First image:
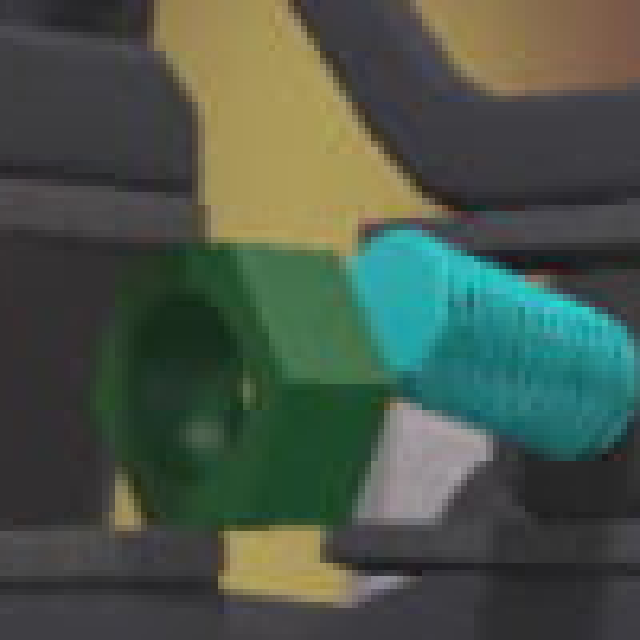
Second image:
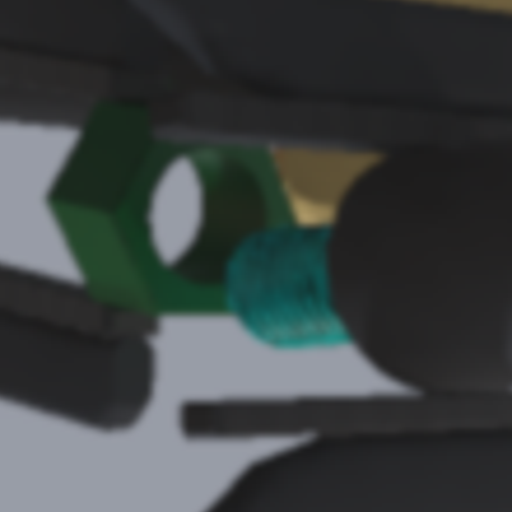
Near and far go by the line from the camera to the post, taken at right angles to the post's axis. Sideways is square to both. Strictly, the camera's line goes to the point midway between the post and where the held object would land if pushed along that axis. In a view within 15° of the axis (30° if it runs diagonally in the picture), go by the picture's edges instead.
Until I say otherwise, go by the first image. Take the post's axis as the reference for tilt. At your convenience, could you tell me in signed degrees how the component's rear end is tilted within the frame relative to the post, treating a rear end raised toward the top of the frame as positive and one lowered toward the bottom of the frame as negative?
-14°

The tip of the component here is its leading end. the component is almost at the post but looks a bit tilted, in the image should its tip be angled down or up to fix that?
its tip should be angled down.

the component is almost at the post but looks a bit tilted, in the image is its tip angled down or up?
its tip is angled up.

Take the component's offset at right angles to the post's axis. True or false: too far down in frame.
True

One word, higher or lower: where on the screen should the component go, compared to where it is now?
higher

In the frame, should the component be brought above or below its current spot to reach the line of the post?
Above

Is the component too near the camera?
No

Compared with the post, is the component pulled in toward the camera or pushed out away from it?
Pushed out
